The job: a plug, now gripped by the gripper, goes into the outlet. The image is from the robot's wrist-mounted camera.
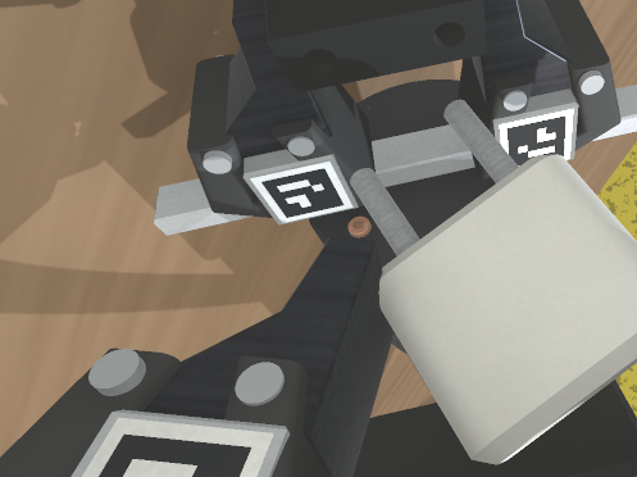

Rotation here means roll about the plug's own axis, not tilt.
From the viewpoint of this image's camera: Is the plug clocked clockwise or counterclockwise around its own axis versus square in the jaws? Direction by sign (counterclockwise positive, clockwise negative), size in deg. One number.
+13
